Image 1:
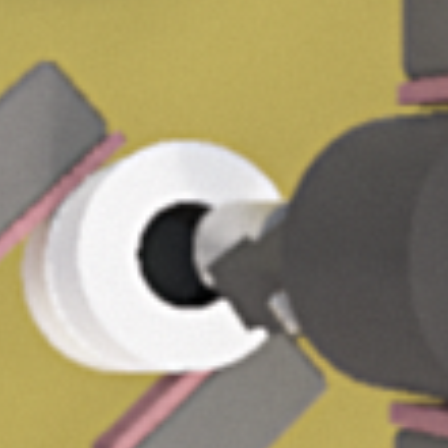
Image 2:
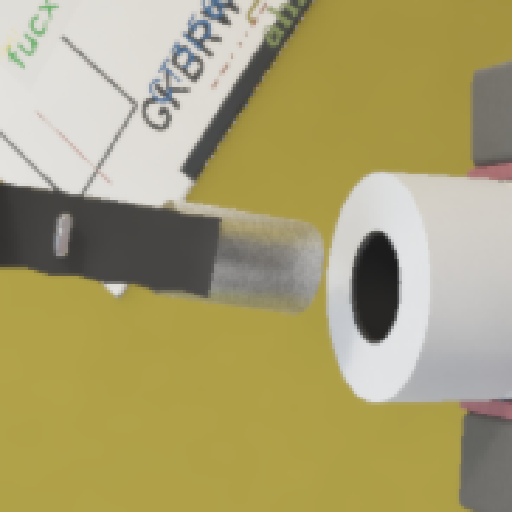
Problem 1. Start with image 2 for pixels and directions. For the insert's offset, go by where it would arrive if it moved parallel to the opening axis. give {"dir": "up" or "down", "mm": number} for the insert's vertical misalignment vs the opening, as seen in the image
{"dir": "up", "mm": 2}
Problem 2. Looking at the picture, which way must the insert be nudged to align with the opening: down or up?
Down
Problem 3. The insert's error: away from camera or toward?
Away from the camera.
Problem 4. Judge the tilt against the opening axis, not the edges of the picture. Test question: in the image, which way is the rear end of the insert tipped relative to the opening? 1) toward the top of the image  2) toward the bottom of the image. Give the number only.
1
